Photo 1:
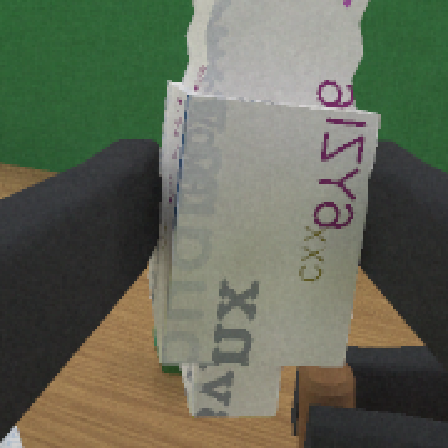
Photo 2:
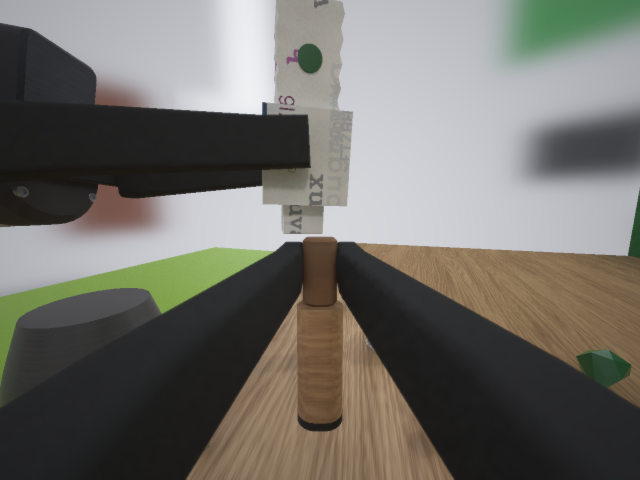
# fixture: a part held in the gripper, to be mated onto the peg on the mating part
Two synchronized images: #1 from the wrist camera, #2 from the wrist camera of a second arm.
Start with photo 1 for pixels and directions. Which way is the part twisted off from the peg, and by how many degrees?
Counterclockwise, 12.0°
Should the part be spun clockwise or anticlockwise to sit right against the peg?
clockwise
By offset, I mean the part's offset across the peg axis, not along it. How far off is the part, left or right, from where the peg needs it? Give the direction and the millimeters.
20.3 mm left
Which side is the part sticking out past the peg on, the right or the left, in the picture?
left
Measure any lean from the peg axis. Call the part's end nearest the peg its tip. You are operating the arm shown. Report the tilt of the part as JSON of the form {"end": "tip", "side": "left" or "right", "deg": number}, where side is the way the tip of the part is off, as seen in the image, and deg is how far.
{"end": "tip", "side": "left", "deg": 6.6}
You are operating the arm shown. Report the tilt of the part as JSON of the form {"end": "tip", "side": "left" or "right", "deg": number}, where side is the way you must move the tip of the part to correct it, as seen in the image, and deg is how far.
{"end": "tip", "side": "right", "deg": 6.6}
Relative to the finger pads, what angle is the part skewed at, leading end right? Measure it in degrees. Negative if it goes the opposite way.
-6.7
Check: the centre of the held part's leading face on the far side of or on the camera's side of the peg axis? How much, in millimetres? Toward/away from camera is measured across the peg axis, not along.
camera's side, 10.7 mm
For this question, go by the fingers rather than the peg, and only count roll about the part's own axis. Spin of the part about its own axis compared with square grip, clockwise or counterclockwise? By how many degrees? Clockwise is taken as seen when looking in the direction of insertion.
counterclockwise, 12.1 degrees
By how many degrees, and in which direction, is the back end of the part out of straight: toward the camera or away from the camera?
2.6°, away from the camera
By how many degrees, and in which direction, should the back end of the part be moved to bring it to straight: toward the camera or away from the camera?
2.6°, toward the camera
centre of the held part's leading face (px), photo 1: [224, 387]
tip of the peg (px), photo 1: [326, 368]
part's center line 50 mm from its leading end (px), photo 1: [255, 131]
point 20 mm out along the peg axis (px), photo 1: [328, 277]
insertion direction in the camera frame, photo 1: [0.00, 0.98, 0.17]
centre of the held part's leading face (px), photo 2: [301, 231]
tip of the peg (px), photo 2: [320, 237]
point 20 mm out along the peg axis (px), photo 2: [320, 191]
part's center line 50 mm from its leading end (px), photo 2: [303, 130]
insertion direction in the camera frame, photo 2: [0.00, 1.00, 0.10]
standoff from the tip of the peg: 1.4 mm
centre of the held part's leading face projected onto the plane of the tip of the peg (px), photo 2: [301, 233]
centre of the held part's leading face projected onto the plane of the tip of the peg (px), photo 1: [225, 394]
